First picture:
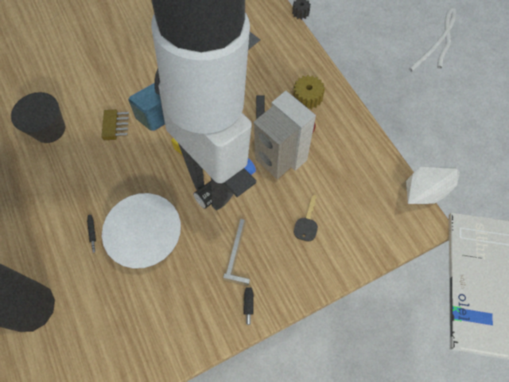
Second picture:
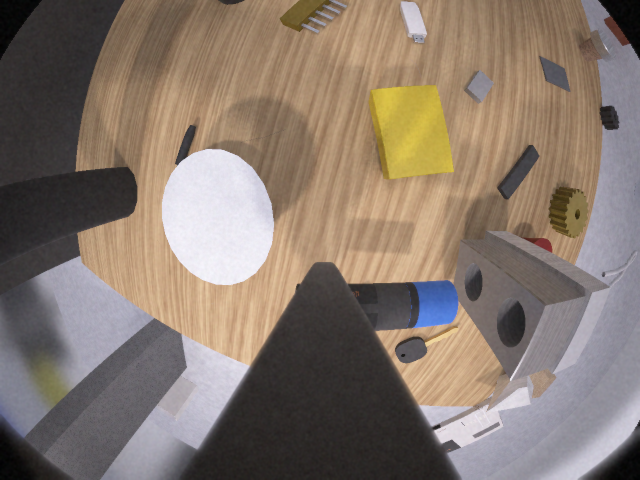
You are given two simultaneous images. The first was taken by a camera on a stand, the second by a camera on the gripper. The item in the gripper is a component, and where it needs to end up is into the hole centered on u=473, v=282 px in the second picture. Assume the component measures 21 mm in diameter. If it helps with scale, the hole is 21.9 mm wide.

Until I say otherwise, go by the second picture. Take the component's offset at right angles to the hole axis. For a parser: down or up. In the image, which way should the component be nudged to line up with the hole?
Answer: up
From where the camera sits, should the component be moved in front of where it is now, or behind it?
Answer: behind
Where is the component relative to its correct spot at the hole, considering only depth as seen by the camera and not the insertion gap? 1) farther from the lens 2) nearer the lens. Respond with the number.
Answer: 2
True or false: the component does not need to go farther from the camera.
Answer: False
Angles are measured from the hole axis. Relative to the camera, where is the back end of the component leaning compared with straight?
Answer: Toward the camera
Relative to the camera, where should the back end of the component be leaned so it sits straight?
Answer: Away from the camera
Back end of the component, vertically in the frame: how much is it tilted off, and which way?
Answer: 2°, down
